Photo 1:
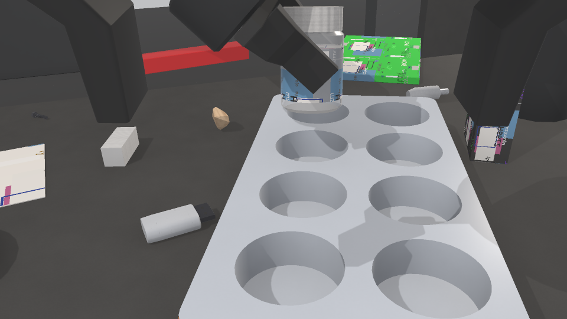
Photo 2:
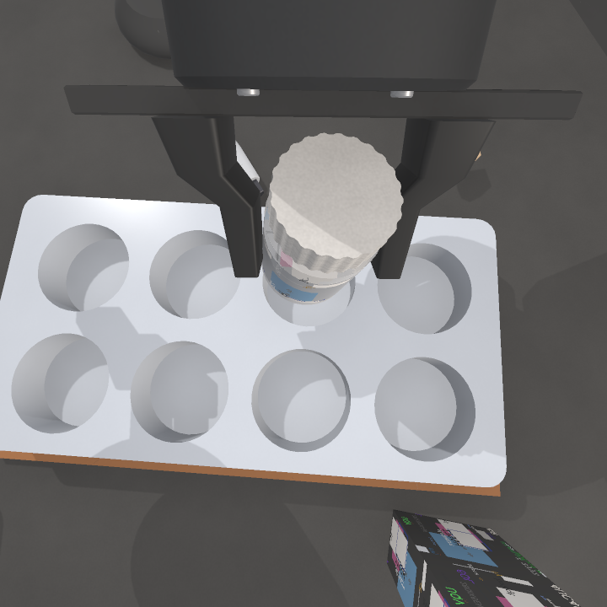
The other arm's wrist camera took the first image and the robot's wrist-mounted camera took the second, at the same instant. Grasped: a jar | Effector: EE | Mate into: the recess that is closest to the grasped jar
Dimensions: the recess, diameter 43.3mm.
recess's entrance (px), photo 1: (311, 145)
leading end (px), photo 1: (311, 107)
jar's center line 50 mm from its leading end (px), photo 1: (312, 15)
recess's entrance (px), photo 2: (308, 280)
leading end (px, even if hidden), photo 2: (304, 263)
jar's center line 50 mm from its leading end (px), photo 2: (334, 202)
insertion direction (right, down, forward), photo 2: [0.01, 0.19, 0.98]
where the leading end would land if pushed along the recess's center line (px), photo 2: (305, 279)
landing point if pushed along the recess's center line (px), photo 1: (311, 146)

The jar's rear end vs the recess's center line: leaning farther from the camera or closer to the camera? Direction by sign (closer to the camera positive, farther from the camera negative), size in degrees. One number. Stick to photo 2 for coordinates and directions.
0.3

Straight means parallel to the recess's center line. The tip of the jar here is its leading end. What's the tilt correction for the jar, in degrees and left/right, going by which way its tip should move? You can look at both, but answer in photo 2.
8.9° right
